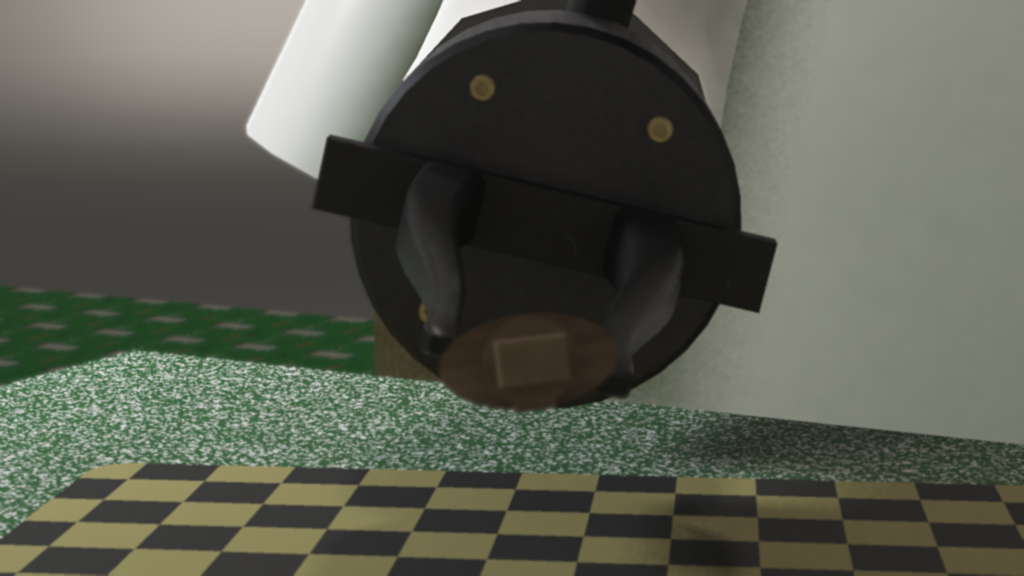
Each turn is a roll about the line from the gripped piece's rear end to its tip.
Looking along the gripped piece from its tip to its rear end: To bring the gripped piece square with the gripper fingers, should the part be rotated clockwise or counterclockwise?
Clockwise
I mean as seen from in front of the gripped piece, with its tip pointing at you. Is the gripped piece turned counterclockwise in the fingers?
Yes
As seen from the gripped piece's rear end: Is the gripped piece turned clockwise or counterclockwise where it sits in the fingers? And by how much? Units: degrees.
Clockwise, 20 degrees
